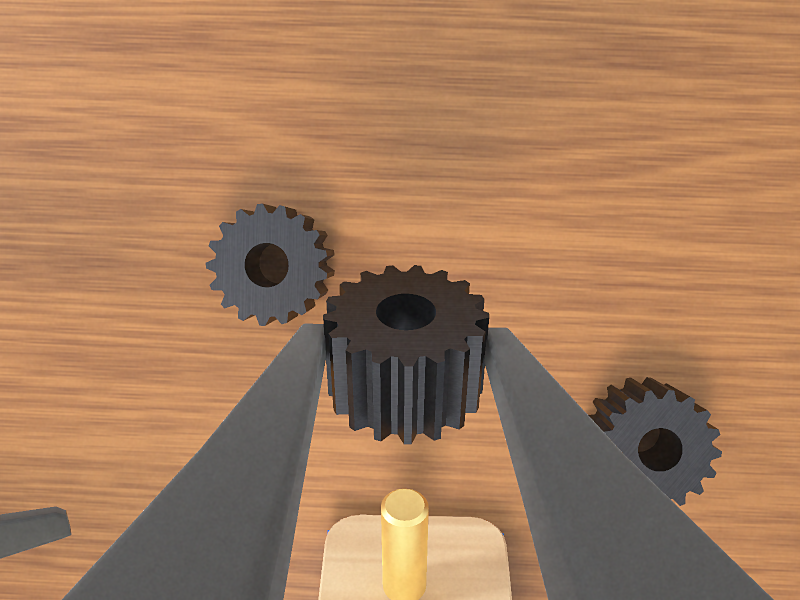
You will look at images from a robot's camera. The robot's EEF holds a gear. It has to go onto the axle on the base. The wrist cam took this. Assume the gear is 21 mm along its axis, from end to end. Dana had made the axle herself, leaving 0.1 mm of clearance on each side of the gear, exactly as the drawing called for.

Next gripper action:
It's lined up and straight, so guide it straight on.
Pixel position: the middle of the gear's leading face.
[405, 387]
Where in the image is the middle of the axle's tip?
[404, 504]
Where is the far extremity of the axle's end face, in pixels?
[404, 489]
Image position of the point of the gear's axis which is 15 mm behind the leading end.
[405, 334]
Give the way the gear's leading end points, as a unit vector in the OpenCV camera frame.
[0.00, 0.80, 0.60]
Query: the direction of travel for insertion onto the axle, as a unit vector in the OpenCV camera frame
[0.01, 0.80, 0.60]
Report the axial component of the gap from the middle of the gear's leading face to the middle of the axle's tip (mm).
40.3
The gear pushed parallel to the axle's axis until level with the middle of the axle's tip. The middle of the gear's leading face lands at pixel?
[404, 504]
